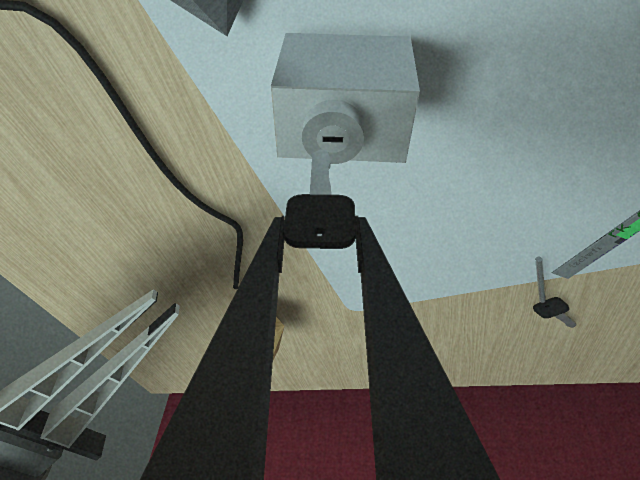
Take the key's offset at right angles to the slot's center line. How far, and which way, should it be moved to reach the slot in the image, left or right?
4.0 mm right
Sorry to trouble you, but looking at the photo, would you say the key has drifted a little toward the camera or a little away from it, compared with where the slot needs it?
toward
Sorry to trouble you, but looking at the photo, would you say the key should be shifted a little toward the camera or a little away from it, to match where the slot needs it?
away
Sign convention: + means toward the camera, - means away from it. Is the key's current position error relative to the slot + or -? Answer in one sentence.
The error is +.
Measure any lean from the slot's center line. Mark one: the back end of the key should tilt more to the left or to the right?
left
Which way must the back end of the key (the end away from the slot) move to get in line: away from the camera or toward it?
Away from the camera
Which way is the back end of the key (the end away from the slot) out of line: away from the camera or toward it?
Toward it
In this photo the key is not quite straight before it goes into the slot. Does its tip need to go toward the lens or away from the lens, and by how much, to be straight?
Toward the lens, 3°
